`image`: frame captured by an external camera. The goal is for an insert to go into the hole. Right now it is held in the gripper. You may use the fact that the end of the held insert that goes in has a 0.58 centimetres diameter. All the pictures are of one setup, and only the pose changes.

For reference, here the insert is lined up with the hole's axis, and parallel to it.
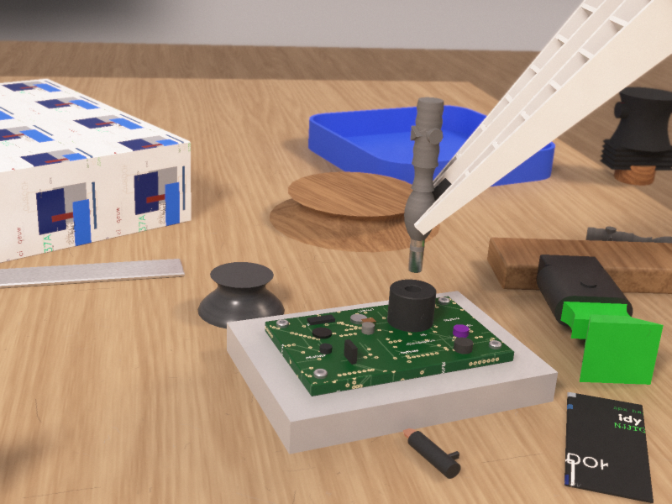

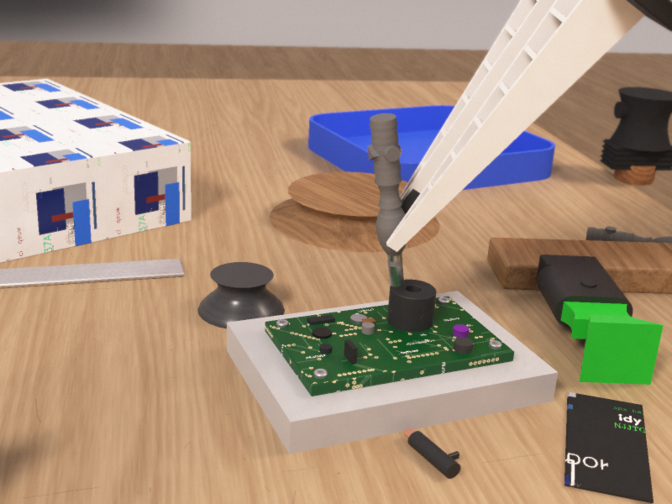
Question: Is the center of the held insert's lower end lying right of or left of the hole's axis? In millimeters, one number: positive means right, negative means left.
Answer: -7

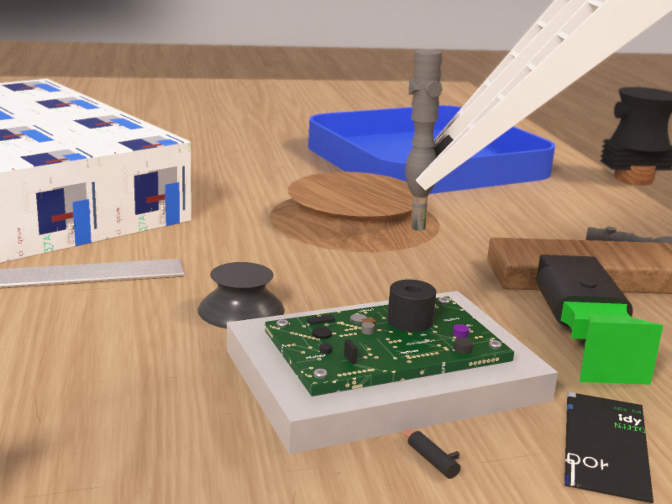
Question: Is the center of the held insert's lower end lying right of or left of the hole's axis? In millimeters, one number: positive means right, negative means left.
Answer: 0

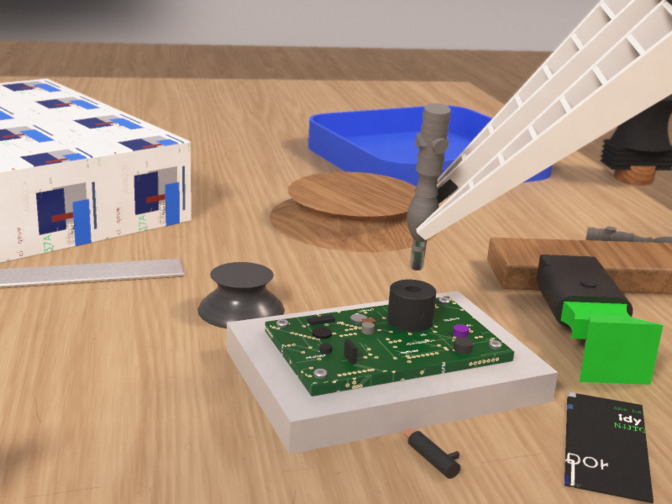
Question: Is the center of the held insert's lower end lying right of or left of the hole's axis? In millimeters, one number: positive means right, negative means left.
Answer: 0

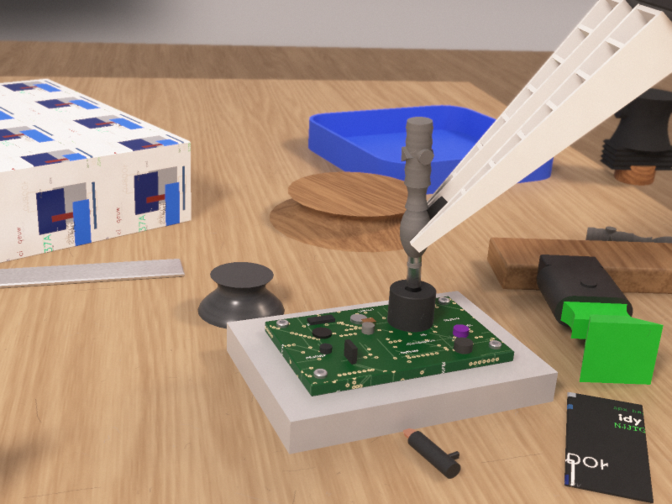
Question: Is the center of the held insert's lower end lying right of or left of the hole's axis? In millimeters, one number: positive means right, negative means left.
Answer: 0

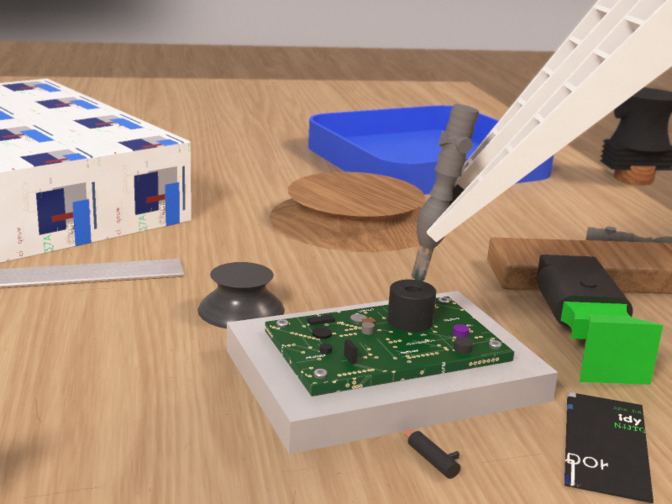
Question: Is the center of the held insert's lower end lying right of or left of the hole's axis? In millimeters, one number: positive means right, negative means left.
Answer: 1

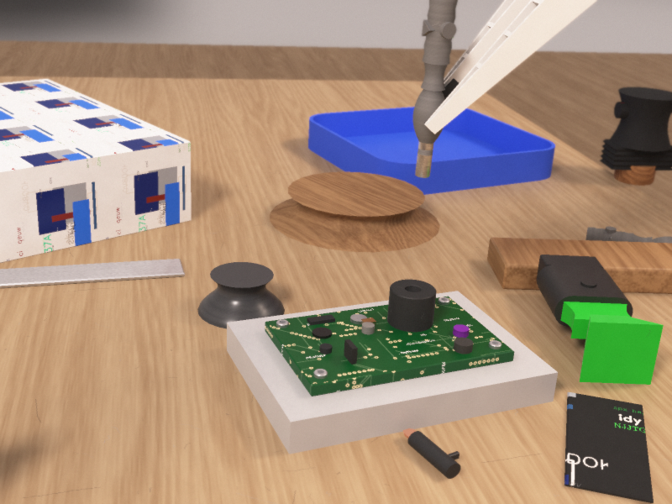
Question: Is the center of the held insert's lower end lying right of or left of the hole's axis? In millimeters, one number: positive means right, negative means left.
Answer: -1

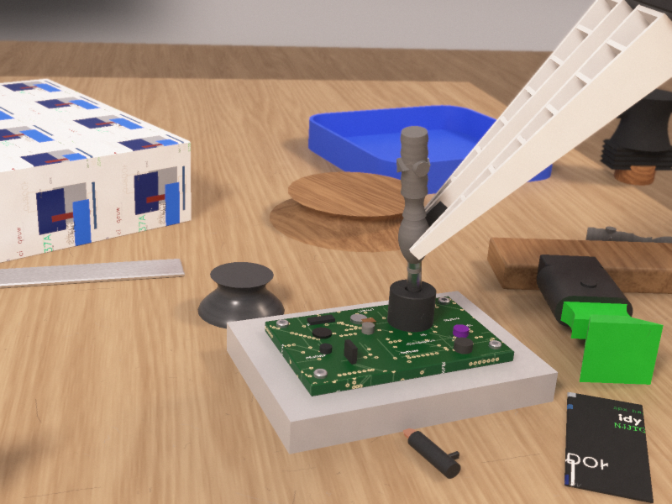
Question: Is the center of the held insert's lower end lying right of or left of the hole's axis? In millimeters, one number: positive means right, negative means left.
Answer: 0
